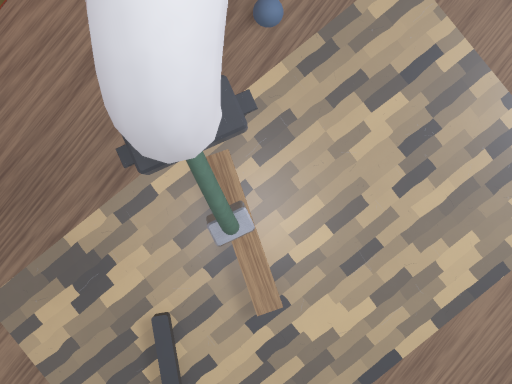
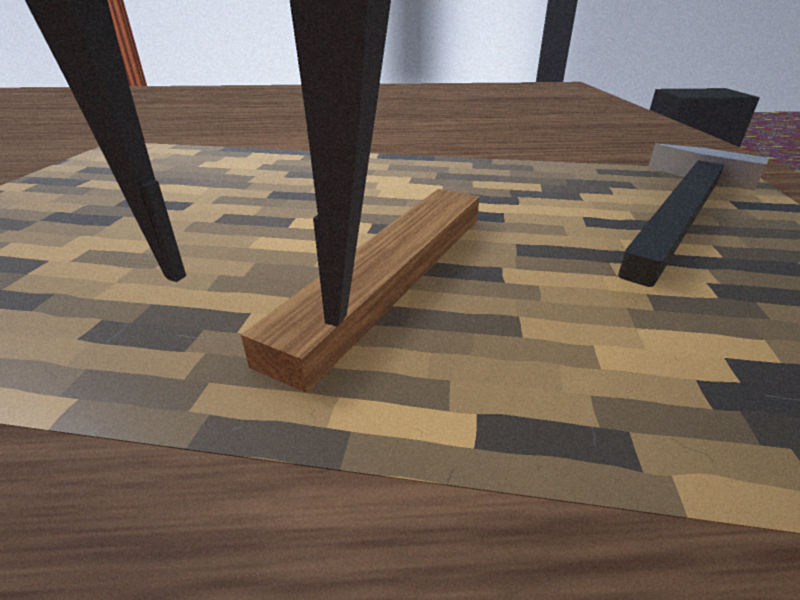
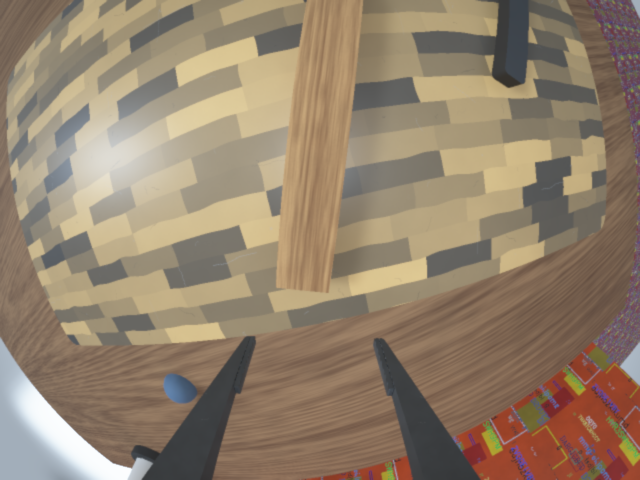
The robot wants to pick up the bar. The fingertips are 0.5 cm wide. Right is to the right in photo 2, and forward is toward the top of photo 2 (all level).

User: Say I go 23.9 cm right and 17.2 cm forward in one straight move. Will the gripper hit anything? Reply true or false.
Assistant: false
